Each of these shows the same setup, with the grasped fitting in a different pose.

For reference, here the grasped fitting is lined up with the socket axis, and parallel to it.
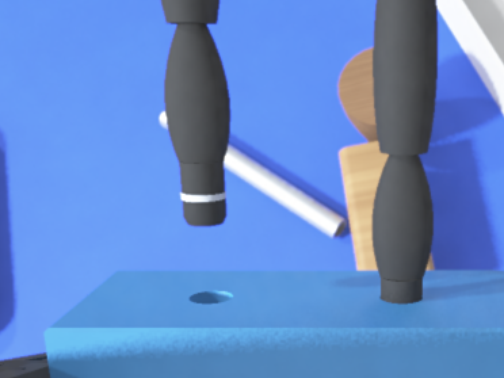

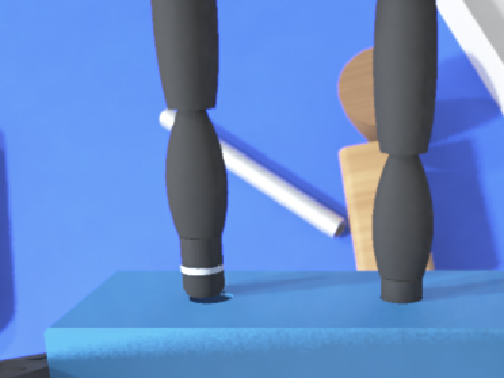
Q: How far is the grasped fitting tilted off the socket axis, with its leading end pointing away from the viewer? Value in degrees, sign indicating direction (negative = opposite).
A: -0.1
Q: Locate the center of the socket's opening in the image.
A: (210, 297)
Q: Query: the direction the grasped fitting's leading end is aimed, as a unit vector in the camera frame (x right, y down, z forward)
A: [0.00, 0.95, 0.31]
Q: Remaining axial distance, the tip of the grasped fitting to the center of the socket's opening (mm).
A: 0 mm

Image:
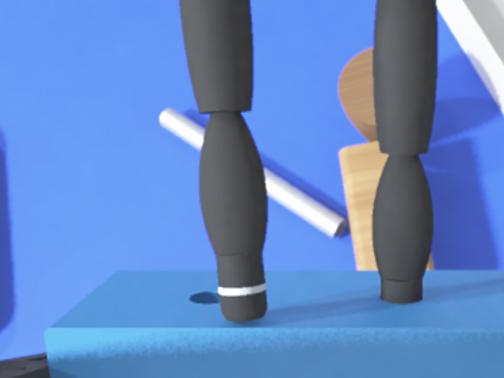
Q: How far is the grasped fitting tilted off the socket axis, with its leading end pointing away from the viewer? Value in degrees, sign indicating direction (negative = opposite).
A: -7.2
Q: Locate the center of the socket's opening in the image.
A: (210, 297)
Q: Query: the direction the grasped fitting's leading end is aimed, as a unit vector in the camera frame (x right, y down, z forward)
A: [0.06, 0.98, 0.20]
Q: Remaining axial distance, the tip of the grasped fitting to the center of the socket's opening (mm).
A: 0 mm

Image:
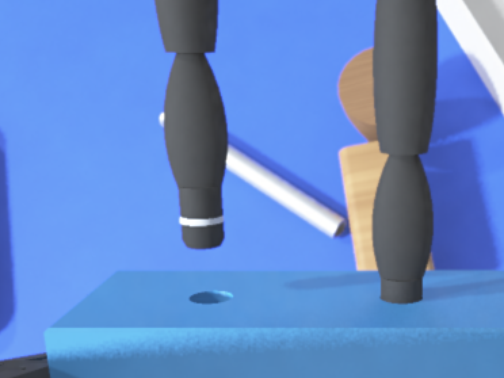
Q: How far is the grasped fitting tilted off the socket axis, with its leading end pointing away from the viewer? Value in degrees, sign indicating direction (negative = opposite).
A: 0.0
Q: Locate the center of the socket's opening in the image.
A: (210, 297)
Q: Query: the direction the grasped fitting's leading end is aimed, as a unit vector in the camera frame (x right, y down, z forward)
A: [0.00, 0.95, 0.32]
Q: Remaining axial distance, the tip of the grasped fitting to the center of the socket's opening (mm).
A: 7 mm

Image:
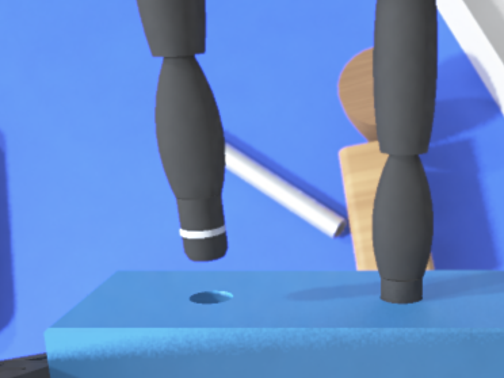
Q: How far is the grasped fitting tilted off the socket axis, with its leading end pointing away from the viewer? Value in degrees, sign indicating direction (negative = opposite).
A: 3.2
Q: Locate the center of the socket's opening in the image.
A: (210, 297)
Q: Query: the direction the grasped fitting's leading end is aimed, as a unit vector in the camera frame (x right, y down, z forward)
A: [0.05, 0.92, 0.38]
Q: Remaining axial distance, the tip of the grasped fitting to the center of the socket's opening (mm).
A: 7 mm
